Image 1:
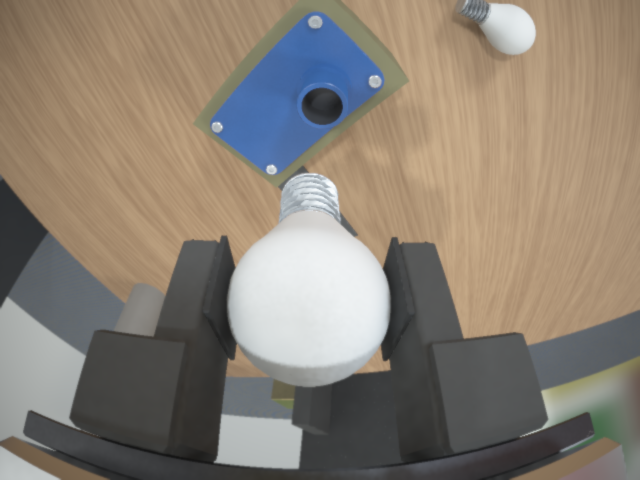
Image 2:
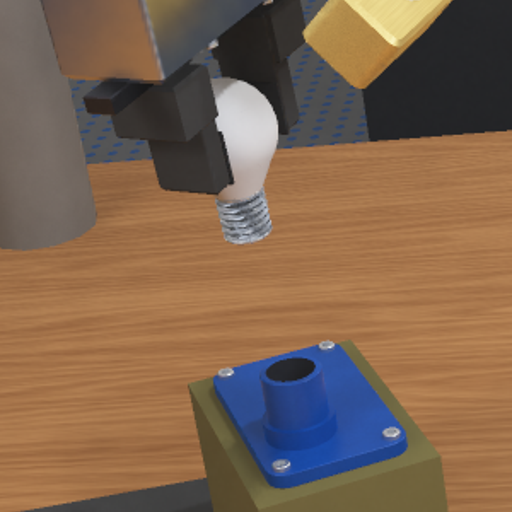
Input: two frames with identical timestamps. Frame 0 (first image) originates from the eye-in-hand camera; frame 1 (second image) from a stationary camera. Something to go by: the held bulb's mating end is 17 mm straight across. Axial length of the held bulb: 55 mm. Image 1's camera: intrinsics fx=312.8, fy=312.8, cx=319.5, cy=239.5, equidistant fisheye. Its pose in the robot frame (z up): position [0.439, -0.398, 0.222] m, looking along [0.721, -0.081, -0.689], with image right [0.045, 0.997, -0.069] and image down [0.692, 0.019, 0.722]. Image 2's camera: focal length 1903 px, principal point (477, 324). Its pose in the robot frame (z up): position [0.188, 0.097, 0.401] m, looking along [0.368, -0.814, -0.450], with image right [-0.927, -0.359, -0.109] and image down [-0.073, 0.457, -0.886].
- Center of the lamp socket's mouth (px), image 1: (322, 106)
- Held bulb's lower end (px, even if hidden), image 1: (309, 194)
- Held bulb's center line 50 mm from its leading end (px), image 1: (308, 357)
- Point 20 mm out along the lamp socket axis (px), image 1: (318, 126)
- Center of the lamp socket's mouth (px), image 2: (290, 369)
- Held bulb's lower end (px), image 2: (248, 233)
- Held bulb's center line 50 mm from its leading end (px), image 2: (216, 98)
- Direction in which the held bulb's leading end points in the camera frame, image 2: [0.15, 0.84, 0.51]
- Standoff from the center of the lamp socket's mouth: 51 mm
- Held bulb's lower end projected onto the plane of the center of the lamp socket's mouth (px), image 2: (272, 367)
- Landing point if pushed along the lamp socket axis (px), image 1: (321, 122)
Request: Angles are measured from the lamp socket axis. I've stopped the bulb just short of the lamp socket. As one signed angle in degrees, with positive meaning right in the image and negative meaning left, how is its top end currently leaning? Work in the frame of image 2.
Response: -3°
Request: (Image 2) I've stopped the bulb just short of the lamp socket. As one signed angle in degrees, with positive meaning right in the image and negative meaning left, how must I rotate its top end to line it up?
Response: 3°
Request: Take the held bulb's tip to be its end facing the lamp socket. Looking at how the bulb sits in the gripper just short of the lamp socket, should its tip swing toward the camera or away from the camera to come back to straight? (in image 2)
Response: Its tip should swing 4° toward the camera.
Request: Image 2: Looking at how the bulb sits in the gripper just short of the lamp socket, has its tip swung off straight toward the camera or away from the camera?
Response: Its tip has swung 4° away from the camera.
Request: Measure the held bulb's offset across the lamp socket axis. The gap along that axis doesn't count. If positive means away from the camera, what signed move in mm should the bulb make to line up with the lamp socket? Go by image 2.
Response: -4 mm
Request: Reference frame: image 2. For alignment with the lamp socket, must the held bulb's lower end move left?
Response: No
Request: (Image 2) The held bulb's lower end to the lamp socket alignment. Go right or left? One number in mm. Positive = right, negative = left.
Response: 6
